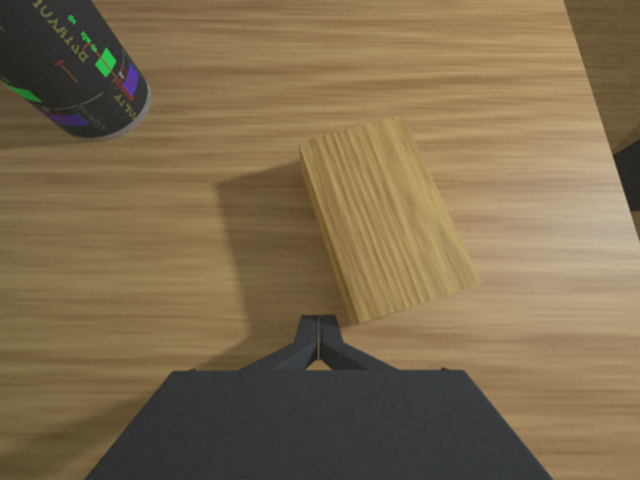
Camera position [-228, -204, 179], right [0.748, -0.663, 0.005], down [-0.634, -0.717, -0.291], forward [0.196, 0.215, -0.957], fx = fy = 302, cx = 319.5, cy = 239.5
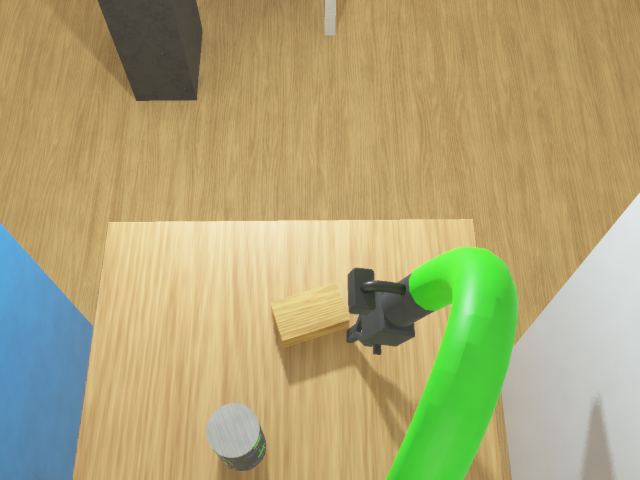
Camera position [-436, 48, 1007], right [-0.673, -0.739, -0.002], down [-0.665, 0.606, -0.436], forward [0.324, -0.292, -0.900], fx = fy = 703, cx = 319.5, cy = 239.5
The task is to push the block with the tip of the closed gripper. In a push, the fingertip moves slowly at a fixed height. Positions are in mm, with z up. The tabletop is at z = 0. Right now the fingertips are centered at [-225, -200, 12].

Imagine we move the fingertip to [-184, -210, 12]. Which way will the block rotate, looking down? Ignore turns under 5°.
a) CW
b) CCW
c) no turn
b

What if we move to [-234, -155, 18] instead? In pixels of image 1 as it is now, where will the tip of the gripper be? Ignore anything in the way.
[249, 269]
